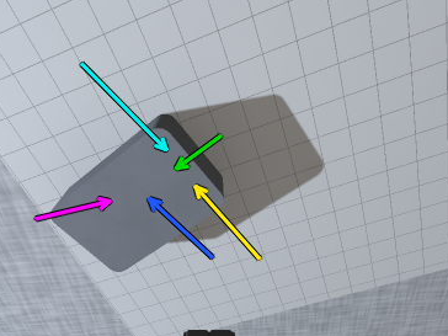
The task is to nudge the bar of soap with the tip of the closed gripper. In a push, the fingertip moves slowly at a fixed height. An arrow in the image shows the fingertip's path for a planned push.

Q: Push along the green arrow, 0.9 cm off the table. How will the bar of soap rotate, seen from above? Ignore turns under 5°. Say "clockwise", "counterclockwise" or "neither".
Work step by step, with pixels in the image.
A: The push goes from [220, 136] to [176, 168].
In the image, it goes mostly left.
The center of mass is at [140, 197].
The push's line passes through the center of mass.
Pushing left, through the center of mass, slides it with almost no turn.
Answer: neither
